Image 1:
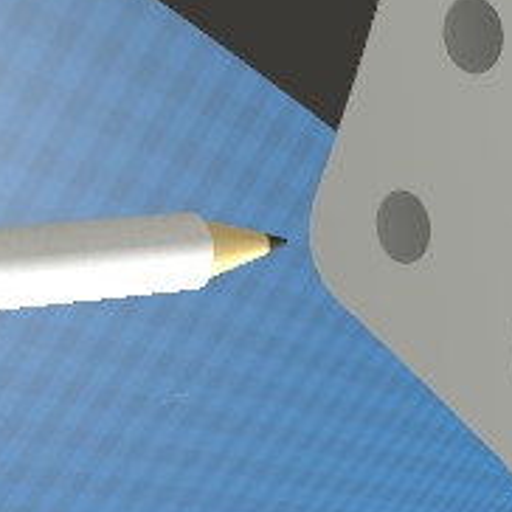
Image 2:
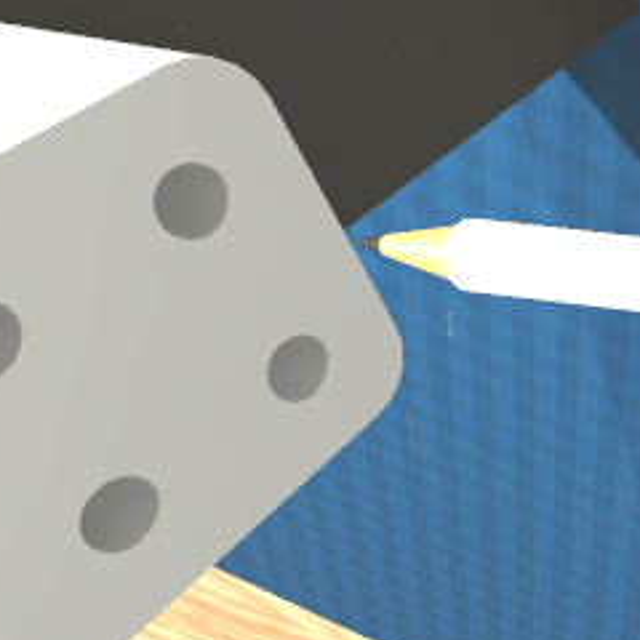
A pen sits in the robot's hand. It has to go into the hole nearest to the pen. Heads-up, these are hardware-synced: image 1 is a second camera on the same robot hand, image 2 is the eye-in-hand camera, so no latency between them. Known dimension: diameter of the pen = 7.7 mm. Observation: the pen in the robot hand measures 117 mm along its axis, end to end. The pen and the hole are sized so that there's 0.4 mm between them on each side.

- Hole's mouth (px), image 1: (402, 226)
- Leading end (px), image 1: (284, 241)
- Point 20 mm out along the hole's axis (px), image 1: (290, 248)
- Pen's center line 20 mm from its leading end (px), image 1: (137, 255)
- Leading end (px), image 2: (359, 241)
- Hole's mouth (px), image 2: (193, 201)
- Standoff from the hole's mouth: 22 mm
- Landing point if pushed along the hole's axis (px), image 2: (198, 210)
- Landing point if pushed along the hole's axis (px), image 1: (406, 219)
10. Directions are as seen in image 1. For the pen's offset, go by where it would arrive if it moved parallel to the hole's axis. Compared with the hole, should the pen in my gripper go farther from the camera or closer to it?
It should go farther from the camera.
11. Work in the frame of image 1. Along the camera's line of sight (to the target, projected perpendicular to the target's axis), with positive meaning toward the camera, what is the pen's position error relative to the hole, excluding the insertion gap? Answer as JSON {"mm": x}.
{"mm": 1}
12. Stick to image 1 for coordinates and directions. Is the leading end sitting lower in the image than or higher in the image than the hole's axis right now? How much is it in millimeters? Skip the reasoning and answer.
1 mm higher
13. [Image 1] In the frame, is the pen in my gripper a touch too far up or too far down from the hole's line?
up
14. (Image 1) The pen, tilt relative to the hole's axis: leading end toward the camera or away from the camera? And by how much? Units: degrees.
4° toward
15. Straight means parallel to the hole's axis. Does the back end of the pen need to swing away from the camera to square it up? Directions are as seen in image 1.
No
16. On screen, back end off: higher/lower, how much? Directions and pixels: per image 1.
Higher, 4°
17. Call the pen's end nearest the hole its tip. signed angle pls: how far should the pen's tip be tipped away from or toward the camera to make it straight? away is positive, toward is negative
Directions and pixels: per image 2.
+4°
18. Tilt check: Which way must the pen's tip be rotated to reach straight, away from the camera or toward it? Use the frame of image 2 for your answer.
The tip must be rotated 4° away from the camera.
